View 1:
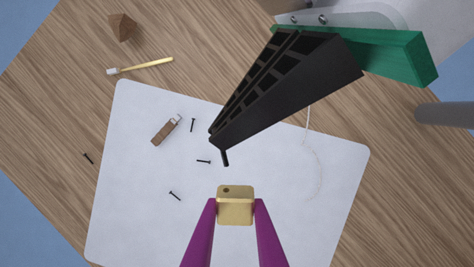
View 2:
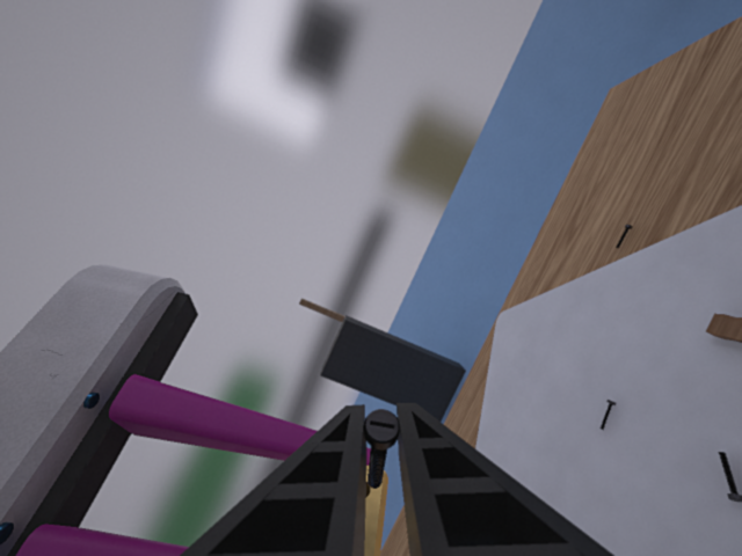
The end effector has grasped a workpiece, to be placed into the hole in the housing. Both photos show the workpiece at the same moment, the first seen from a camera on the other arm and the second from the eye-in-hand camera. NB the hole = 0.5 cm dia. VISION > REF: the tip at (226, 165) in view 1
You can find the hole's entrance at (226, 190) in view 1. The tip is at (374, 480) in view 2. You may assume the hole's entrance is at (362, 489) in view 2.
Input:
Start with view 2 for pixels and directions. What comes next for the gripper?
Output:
Tilt the workpiece's back end 2.4 deg left and 10.7 deg down in the image, pivoting on its tip. Move the workpiece 3.4 mm left and 0.9 mm up in the image. Then guide it straight in.

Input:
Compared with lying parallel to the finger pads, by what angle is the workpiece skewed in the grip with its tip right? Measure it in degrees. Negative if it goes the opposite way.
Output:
-5.1
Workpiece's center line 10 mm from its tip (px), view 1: (223, 153)
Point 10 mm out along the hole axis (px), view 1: (225, 179)
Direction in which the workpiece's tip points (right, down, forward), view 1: [0.18, 0.89, 0.42]
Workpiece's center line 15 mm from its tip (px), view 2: (378, 455)
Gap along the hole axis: 19.1 mm
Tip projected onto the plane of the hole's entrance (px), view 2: (373, 492)
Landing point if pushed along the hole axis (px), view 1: (226, 186)
